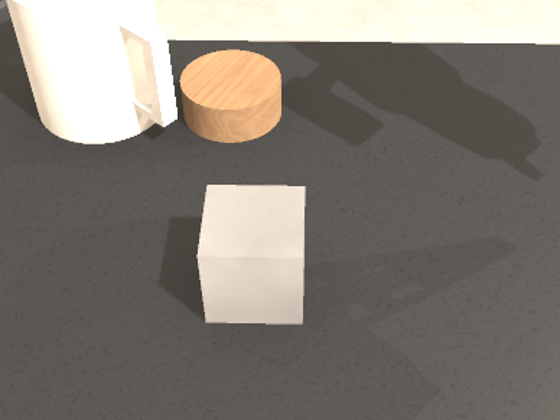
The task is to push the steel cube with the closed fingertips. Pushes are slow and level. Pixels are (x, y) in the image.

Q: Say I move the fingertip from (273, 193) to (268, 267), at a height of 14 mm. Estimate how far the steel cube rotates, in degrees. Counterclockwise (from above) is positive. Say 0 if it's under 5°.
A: -34

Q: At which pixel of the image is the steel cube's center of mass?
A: (255, 254)

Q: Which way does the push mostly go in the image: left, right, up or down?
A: down
